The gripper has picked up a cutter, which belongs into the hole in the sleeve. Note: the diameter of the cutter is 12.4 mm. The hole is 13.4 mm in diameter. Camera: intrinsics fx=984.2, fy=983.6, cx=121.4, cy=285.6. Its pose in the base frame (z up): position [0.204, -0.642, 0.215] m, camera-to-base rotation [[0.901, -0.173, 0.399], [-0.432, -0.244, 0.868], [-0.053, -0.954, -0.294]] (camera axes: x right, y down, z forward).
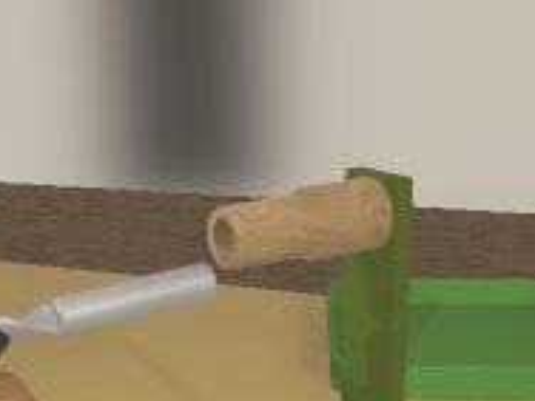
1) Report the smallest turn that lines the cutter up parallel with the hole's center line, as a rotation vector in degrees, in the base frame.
[0, 2, 0]
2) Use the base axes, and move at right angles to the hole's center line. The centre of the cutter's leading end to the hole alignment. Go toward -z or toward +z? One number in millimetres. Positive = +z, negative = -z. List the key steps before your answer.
Move toward the bottom of the picture ≈ -12.4 mm, along [0.00, -0.31, -0.95]
Move away from the viewer ≈ -10.8 mm, along [0.00, 0.95, -0.31]
z: -12.4 × -0.95 + -10.8 × -0.31 = 15.1 mm
=> 15.1
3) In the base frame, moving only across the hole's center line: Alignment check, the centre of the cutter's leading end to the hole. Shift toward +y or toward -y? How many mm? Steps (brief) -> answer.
Move toward the bottom of the picture ≈ -12.4 mm, along [0.00, -0.31, -0.95]
Move away from the viewer ≈ -10.8 mm, along [0.00, 0.95, -0.31]
y: -12.4 × -0.31 + -10.8 × 0.95 = -6.4 mm
=> -y, 6.4 mm
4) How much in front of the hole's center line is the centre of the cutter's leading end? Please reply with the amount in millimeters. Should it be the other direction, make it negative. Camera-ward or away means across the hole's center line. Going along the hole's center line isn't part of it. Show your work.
Leading end at (209, 280), hole at (223, 238)
Gap along the axis ≈ 1.9 mm
Pushed straight in, it lands at (214, 279)
Its miss has a component of 16.4 px away from the viewer
Scale that way ≈ 1.52 px/mm
Offset = 16.4 / 1.52 = 10.8 mm
=> -10.8
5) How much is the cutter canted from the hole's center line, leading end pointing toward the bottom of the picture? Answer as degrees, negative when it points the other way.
-2
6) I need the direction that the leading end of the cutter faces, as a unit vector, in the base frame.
[1.00, 0.01, 0.04]
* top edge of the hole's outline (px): (219, 218)
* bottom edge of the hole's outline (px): (227, 259)
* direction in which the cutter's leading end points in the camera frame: [0.89, -0.21, 0.39]
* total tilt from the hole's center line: 2 deg
